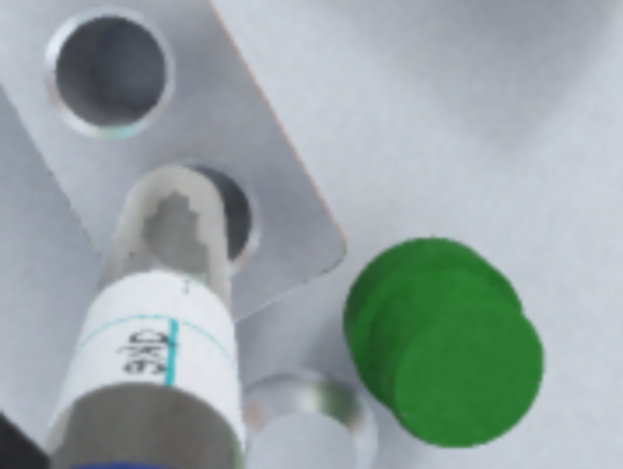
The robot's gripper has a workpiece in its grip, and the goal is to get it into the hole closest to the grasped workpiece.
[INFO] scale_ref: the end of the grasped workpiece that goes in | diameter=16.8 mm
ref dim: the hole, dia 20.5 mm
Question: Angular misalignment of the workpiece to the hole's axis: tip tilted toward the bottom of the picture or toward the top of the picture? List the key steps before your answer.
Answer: Tip at (174, 213)
50 mm back along its center line: (160, 331)
If it were straight, that would be at (150, 302)
The difference has a component of 29.8 px toward the bottom of the picture
At about 8.28 px/mm, that's 29.8 / 8.28 = 3.6 mm
Its back end leans asin(3.6 / 50) = 4° that way, so its tip points toward the top of the picture
=> up

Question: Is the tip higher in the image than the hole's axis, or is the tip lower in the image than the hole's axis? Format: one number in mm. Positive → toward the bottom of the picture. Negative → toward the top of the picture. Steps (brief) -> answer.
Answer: Tip at (174, 213), hole at (195, 223)
Gap along the axis ≈ 11.5 mm
Pushed straight in, it lands at (178, 200)
Its miss has a component of 22.1 px toward the top of the picture
Scale that way ≈ 5.39 px/mm
Offset = 22.1 / 5.39 = 4.1 mm
=> -4.1

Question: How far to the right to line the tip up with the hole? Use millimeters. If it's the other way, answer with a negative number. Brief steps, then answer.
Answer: Tip at (174, 213), hole at (195, 223)
Gap along the axis ≈ 11.5 mm
Pushed straight in, it lands at (178, 200)
Its miss has a component of 17.2 px to the left
Scale that way ≈ 5.54 px/mm
Offset = 17.2 / 5.54 = 3.1 mm
=> +3.1
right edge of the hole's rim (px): (252, 222)
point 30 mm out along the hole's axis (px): (189, 265)
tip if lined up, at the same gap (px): (193, 237)
